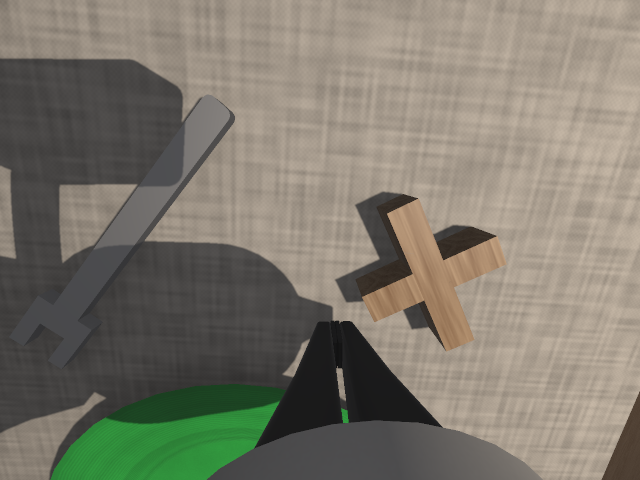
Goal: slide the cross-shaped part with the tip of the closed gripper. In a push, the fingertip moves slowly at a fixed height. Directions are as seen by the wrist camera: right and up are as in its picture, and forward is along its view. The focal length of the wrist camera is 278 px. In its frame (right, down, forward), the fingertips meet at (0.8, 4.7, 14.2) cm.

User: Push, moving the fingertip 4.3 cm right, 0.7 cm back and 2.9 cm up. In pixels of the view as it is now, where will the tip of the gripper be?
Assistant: (423, 277)

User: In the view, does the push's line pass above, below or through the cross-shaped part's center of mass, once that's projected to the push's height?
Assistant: Through it

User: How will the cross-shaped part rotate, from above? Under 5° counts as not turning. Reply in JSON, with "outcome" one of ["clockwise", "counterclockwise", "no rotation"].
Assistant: {"outcome": "no rotation"}
